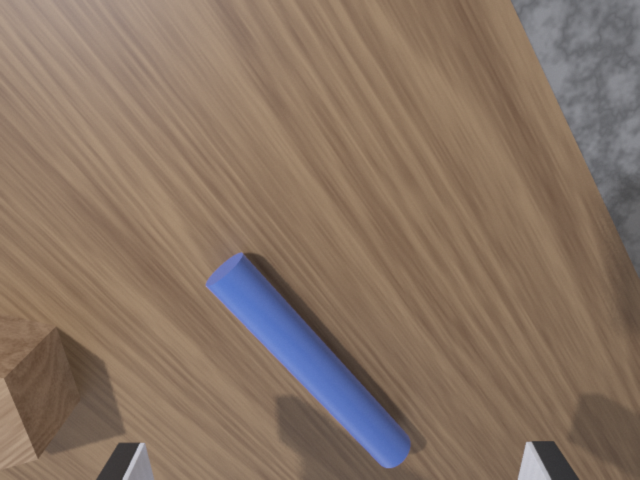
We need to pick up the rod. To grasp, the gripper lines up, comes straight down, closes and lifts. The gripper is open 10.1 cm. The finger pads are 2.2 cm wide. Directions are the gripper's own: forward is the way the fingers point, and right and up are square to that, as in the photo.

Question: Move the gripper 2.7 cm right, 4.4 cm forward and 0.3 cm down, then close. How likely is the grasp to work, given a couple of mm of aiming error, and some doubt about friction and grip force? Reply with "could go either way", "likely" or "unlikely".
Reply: likely

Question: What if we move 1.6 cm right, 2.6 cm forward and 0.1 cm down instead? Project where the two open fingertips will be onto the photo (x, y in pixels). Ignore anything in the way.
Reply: [229, 403] and [534, 402]

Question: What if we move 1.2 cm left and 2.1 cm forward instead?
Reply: [138, 414] and [453, 413]

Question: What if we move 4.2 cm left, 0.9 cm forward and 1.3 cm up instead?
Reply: [11, 410] and [361, 408]

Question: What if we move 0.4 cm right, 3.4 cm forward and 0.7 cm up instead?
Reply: [199, 369] and [494, 366]
